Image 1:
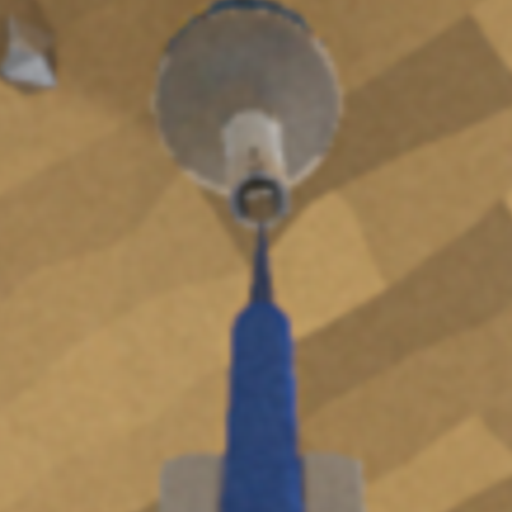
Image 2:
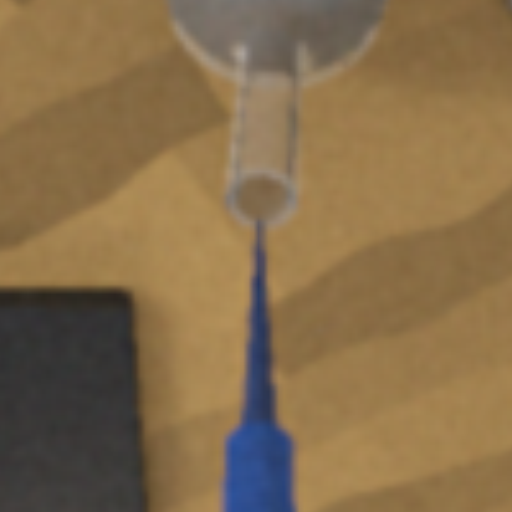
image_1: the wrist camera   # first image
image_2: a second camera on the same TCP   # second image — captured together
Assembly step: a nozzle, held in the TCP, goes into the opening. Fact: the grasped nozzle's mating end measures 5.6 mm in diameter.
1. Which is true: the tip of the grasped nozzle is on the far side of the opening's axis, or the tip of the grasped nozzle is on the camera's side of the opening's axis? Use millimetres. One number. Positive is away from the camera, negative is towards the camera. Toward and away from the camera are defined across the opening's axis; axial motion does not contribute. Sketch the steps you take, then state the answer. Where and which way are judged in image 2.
Image 2: tip at (259, 223), opening at (262, 199)
Image 1: tip at (261, 223), opening at (259, 200)
Let g be the gap along the axis, d the offset away from image 2's camera, and s the offset to the right in image 2
s ≈ -0.1 mm
In image 2 it looks 4.1 mm out along the axis: 0.55 g + 0.84 d = 4.1
In image 1 it looks 4.6 mm out along the axis: 0.29 g - 0.94 d - 0.17 s = 4.6
Solving: g = 10.1 mm, d = -1.8 mm
Final answer: -1.8
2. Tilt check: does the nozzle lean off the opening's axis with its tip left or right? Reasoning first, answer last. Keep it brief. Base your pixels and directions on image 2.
Tip at (259, 223)
50 mm back along its center line: (259, 423)
If it were straight, that would be at (245, 422)
The difference has a component of 13.7 px right
At about 7.08 px/mm, that's 13.7 / 7.08 = 1.9 mm
Its rear end leans asin(1.9 / 50) = 2° that way, so its tip points left
Final answer: left
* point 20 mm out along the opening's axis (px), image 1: (263, 231)
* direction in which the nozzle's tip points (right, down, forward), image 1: [0.00, -0.35, 0.94]
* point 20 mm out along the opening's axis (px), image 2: (257, 265)
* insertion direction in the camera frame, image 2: [0.04, -0.71, 0.70]
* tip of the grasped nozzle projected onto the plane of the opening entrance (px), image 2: (261, 191)
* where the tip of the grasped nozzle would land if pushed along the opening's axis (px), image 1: (259, 208)
